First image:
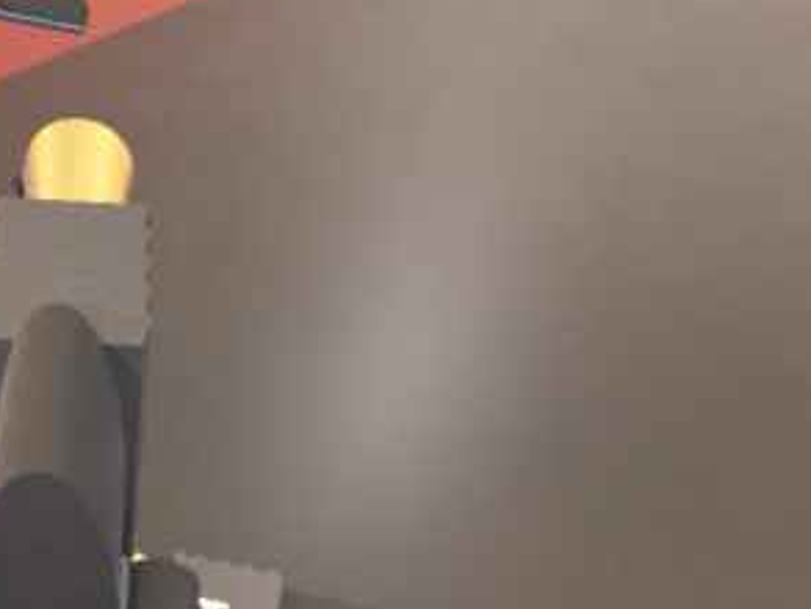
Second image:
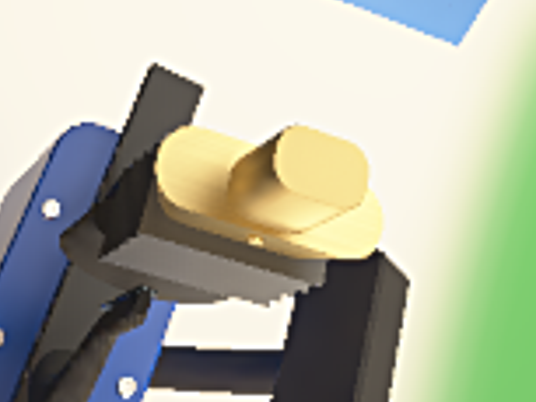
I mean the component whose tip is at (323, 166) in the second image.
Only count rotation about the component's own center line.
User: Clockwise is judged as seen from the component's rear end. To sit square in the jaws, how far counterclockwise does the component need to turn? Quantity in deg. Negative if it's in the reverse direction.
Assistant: 6.0

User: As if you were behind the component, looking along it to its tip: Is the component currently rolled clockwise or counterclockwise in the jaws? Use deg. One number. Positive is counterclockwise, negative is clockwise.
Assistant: -6.0

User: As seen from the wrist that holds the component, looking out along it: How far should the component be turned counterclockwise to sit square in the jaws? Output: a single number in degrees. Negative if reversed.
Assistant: 6.0

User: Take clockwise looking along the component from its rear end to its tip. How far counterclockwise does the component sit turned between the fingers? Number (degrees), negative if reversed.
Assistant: -6.0
